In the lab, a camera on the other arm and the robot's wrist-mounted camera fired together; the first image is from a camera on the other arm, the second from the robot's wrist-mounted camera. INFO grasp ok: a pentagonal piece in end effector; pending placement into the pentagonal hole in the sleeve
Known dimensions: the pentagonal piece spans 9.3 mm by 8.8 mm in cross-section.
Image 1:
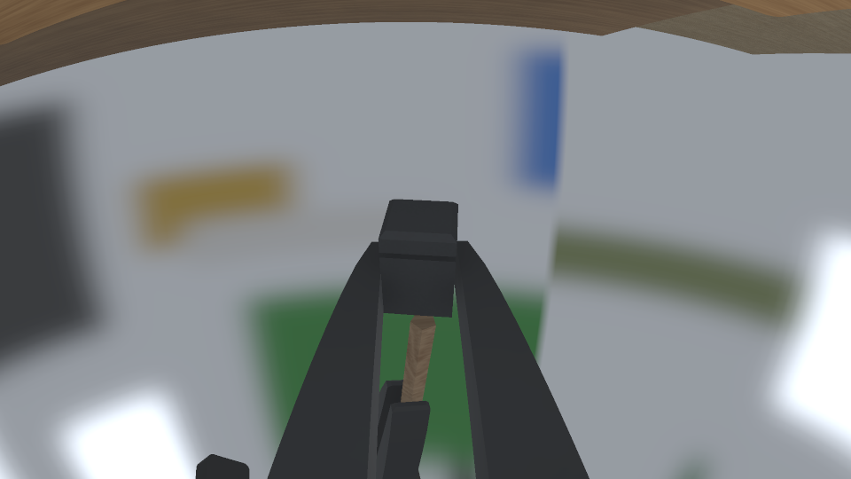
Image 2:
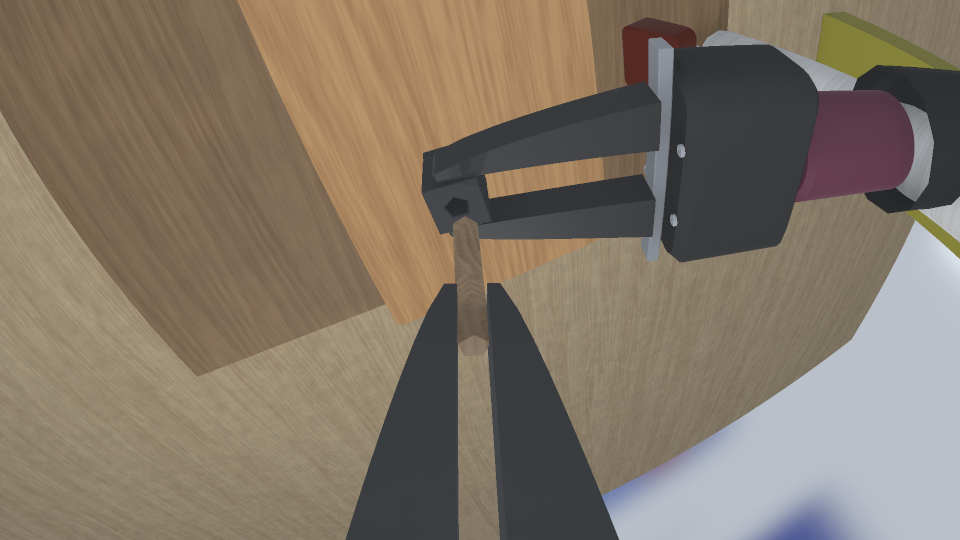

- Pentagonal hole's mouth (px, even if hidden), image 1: (420, 293)
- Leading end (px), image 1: (423, 320)
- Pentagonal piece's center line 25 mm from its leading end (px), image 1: (417, 364)
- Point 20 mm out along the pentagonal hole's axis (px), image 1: (420, 332)
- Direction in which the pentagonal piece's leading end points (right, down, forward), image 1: [0.11, -0.82, -0.56]
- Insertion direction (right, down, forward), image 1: [0.01, -0.82, -0.57]
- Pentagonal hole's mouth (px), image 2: (457, 207)
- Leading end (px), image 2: (465, 226)
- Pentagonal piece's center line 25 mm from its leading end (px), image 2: (468, 268)
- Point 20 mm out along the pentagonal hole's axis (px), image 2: (459, 241)
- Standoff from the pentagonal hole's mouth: 10.9 mm
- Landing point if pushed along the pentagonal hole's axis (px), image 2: (463, 209)
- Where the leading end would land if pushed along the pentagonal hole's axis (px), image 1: (423, 298)
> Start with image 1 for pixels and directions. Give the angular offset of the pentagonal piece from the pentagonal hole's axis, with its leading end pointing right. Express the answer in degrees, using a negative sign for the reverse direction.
+6
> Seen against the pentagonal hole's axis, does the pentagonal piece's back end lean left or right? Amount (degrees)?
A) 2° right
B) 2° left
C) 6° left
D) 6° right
C
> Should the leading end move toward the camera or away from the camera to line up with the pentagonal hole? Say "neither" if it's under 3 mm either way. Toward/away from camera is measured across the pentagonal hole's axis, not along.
neither
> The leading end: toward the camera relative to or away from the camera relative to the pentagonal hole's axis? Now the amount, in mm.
Toward, 2.3 mm
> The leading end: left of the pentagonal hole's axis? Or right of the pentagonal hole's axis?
Right
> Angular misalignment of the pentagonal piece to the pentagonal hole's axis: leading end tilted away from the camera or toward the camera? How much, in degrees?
Away, 1°
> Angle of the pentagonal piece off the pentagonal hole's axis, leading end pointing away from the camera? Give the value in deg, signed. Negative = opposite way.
+1
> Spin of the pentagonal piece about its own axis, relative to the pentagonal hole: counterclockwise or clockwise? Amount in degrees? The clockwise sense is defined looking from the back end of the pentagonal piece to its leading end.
Clockwise, 17°
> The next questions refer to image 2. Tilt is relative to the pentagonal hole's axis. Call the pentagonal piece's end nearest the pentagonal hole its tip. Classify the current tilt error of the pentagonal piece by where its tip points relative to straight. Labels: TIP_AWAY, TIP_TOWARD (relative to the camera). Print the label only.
TIP_AWAY
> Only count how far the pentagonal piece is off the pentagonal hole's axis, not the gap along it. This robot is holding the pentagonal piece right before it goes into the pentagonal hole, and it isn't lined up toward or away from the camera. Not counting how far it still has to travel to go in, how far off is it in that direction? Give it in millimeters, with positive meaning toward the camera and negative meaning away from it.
-0.8 mm
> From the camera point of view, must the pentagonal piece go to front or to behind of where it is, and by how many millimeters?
To front, 0.8 mm
